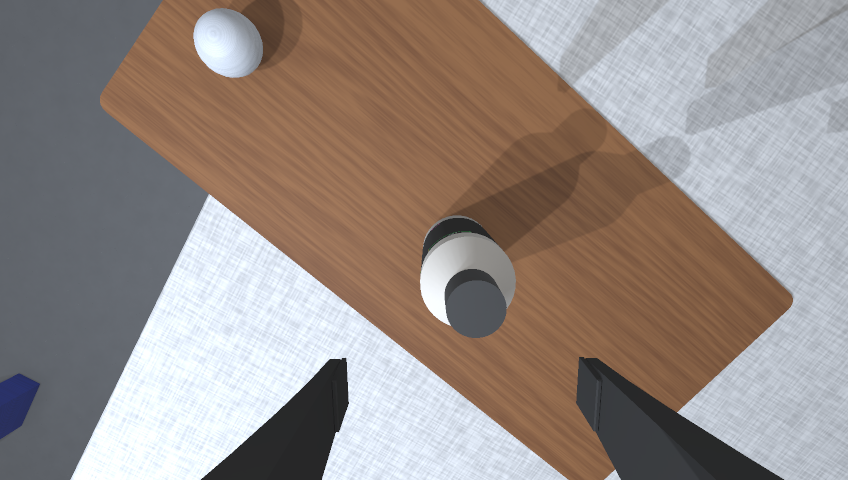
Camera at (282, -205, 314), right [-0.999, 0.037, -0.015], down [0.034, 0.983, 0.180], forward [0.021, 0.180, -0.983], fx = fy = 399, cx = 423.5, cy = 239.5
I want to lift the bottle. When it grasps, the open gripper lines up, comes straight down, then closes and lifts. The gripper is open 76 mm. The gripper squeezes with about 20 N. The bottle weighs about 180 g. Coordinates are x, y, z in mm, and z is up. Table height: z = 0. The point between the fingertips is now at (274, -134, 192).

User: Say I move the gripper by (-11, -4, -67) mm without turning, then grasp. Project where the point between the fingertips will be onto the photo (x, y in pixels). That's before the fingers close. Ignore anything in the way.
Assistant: (472, 301)

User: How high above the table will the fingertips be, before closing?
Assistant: 125 mm

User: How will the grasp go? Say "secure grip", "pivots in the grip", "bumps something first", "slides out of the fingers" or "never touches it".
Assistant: secure grip

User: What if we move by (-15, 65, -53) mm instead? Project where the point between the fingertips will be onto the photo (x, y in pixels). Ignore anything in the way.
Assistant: (485, 444)

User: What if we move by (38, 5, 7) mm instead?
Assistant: (345, 407)

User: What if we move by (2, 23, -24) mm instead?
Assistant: (454, 402)

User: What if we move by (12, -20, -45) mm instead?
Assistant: (426, 284)

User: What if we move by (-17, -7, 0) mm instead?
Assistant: (514, 359)

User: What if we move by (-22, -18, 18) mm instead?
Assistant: (545, 354)

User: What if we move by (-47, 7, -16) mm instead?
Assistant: (585, 373)

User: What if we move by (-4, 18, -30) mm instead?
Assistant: (467, 382)
